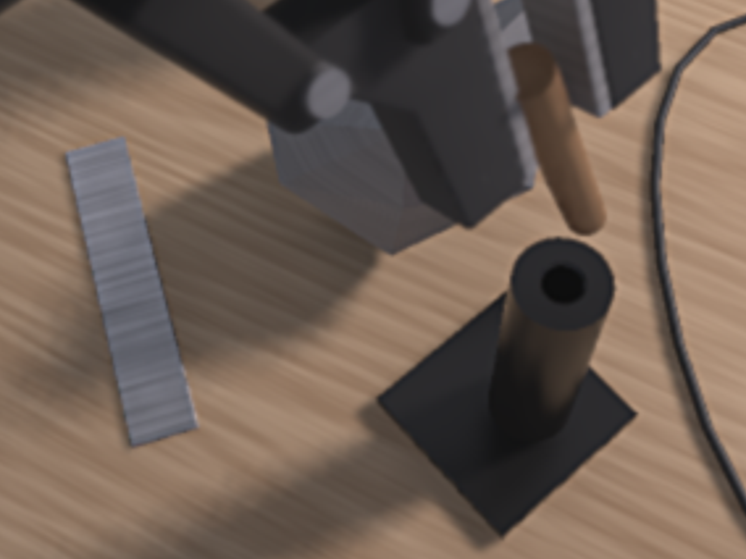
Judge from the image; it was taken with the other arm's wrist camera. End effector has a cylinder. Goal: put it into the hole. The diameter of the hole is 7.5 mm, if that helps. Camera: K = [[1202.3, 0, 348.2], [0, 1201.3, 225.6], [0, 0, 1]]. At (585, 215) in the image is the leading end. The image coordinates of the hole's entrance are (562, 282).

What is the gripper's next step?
Swing the cylinder's top 9° to the right and 18° away from the viewer, pivoting on its leading end. Move the cylinder 0.7 mm to the left and 1.6 mm away from the viewer. Then guide it straight in.
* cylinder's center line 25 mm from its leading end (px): (566, 170)
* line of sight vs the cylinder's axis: 15°
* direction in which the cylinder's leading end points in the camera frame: [0.28, 0.24, 0.93]
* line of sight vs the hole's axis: 27°
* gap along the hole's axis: 27.7 mm
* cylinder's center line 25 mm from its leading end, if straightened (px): (610, 127)
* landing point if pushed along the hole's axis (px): (564, 291)
